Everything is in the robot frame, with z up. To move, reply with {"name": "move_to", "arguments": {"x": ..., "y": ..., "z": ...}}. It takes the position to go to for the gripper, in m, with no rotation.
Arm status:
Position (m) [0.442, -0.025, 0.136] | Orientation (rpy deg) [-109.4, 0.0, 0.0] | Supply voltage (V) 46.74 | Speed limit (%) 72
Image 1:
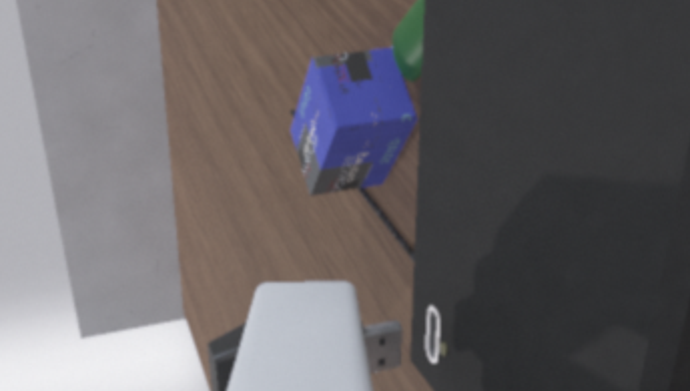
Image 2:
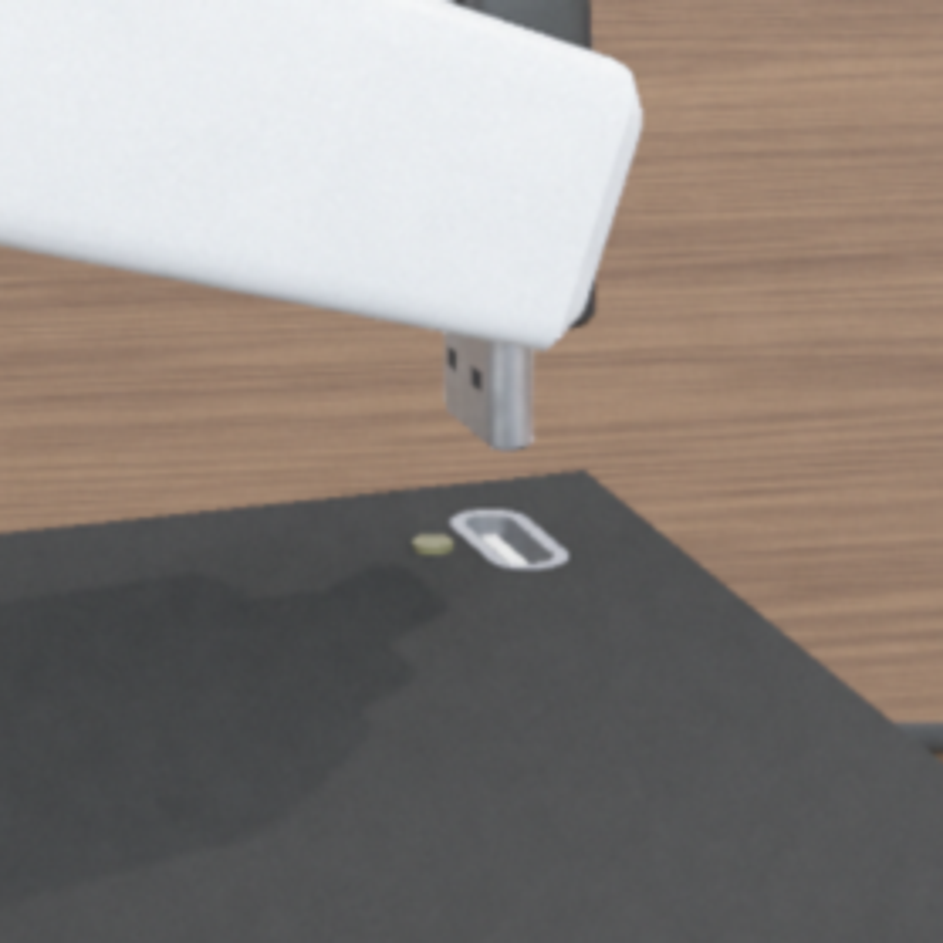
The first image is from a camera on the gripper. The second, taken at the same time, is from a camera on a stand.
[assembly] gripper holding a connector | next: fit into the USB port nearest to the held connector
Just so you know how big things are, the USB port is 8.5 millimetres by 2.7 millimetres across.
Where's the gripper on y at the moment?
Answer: -0.025
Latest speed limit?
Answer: 72%
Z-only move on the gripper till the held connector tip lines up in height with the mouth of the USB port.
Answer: {"name": "move_to", "arguments": {"x": 0.442, "y": -0.025, "z": 0.130}}
